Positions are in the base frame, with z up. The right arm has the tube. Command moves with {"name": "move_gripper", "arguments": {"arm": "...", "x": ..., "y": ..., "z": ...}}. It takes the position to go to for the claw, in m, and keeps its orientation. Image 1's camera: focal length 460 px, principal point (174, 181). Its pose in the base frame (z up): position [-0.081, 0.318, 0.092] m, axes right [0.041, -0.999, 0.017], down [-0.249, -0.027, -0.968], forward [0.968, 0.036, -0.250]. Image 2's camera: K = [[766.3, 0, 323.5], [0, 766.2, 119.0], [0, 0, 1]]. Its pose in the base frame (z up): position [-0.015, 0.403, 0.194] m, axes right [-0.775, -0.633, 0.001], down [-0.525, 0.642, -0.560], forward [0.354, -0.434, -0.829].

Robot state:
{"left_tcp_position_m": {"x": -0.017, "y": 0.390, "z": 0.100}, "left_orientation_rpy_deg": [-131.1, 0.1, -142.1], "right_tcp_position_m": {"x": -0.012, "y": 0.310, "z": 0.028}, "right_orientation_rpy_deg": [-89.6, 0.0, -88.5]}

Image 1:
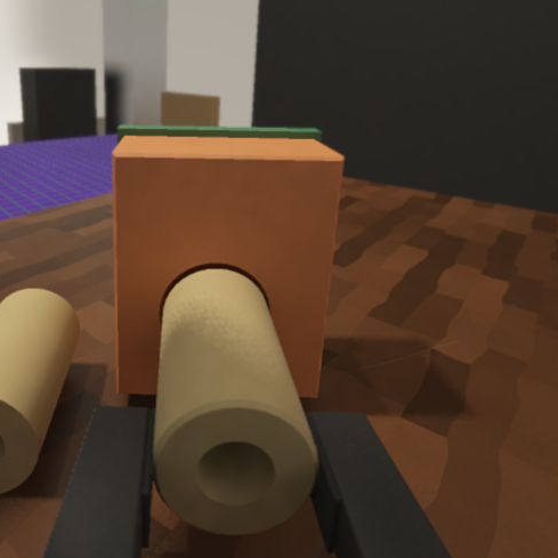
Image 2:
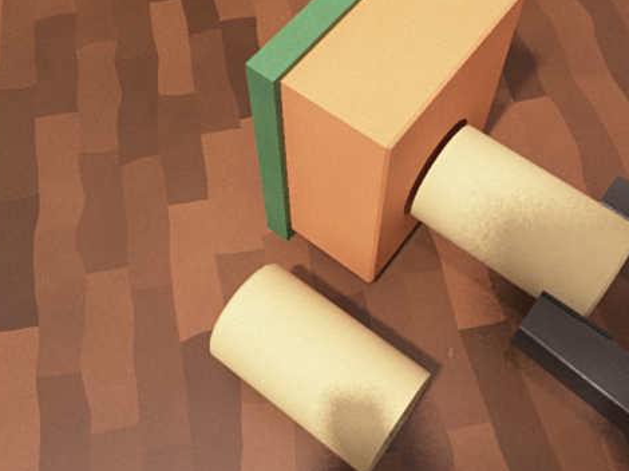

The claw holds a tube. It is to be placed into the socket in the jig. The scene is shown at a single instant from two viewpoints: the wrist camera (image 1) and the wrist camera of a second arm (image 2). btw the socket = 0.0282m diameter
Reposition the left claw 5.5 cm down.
{"name": "move_gripper", "arguments": {"arm": "left", "x": -0.017, "y": 0.390, "z": 0.045}}

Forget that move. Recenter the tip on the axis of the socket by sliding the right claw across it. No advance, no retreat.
{"name": "move_gripper", "arguments": {"arm": "right", "x": -0.012, "y": 0.310, "z": 0.028}}
